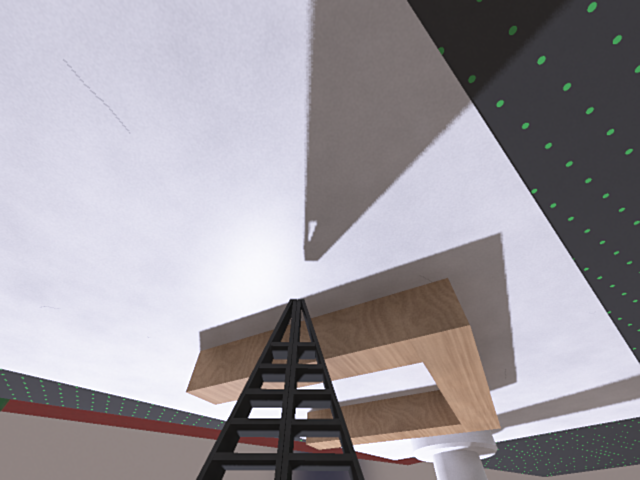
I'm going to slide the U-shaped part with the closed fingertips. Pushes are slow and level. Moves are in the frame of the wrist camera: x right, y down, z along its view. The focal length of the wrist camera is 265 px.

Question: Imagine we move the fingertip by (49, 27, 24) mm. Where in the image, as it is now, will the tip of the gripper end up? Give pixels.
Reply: (393, 344)

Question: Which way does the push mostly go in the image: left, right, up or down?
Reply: right

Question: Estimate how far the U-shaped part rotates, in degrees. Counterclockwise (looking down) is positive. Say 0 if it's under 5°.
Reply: -8

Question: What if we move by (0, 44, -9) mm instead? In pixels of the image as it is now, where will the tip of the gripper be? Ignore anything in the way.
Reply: (295, 416)

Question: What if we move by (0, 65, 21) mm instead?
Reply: (301, 418)

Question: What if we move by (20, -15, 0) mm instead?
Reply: (342, 269)

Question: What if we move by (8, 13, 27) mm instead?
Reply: (316, 316)
